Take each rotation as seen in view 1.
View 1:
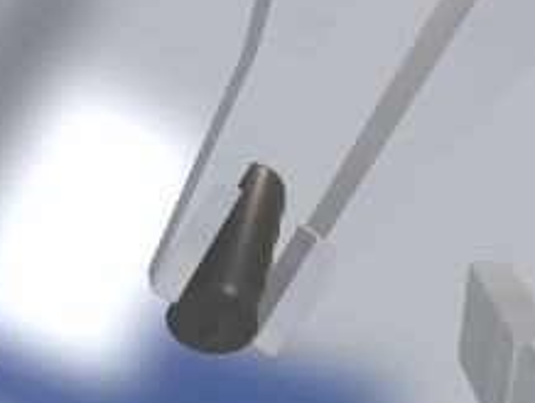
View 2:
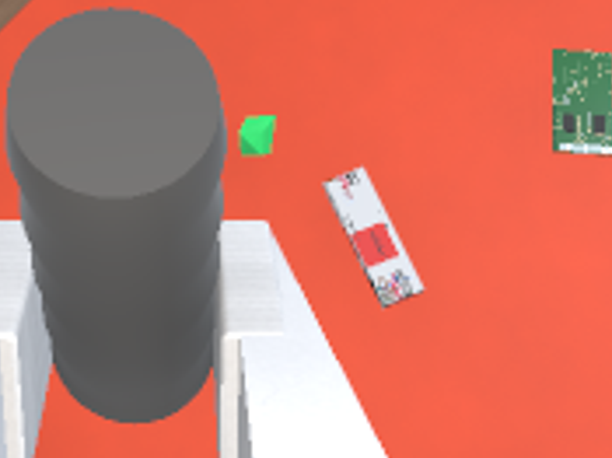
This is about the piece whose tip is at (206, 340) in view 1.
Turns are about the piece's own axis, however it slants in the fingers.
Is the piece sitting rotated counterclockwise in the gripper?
no
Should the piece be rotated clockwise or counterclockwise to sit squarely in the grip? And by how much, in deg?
counterclockwise, 11 degrees
